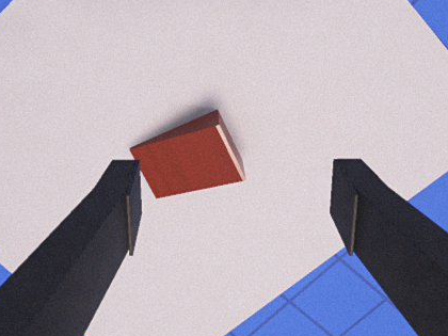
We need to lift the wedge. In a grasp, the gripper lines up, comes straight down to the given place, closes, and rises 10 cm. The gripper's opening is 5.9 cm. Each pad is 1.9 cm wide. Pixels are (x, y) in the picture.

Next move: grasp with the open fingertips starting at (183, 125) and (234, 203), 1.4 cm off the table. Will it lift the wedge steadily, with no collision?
Yes
